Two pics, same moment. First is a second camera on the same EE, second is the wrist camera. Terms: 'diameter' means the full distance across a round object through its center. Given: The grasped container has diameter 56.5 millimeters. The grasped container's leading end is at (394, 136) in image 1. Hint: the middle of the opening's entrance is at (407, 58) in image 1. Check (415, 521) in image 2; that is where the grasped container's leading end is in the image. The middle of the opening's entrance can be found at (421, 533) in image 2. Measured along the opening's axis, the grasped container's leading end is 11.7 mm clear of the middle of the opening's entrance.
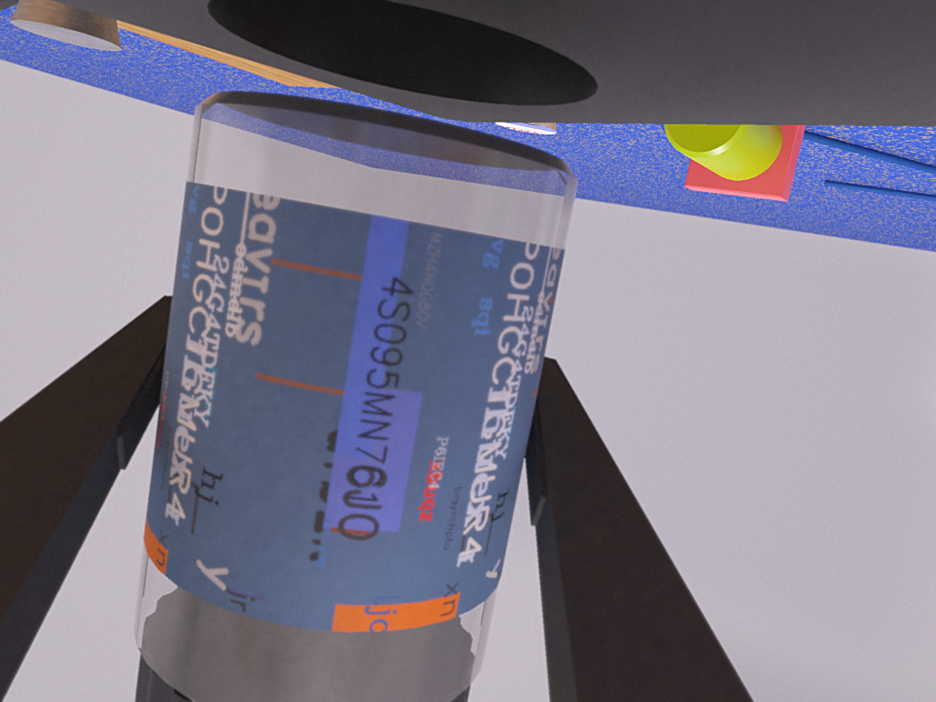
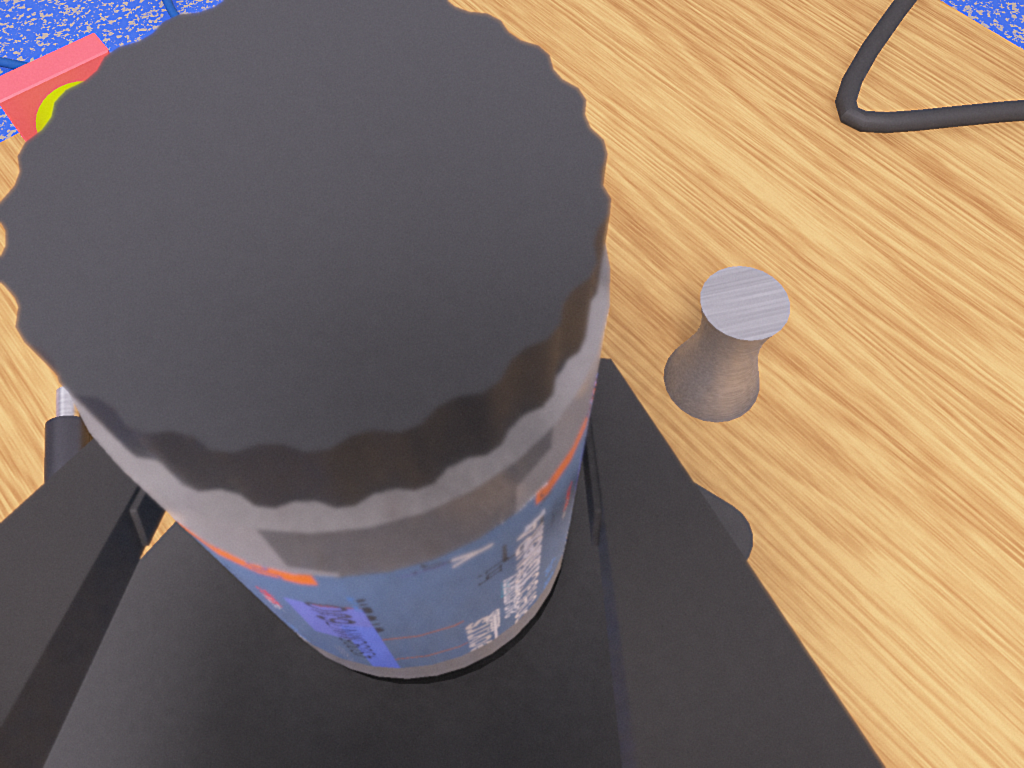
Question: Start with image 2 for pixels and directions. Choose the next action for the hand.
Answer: Move the grasped container 1.6 mm to the far side. Then slide it straight in.
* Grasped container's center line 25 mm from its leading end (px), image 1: (368, 299)
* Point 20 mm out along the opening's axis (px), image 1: (386, 192)
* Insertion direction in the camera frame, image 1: [0.18, -0.97, -0.15]
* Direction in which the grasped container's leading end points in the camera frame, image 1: [0.18, -0.97, -0.15]
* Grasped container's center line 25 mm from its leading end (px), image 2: (399, 470)
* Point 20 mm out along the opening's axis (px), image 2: (410, 497)
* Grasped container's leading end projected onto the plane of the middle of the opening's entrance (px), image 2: (421, 541)
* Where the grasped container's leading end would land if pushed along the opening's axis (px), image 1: (407, 56)
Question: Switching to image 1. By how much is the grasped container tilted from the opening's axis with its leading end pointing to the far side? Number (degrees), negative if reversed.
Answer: 0
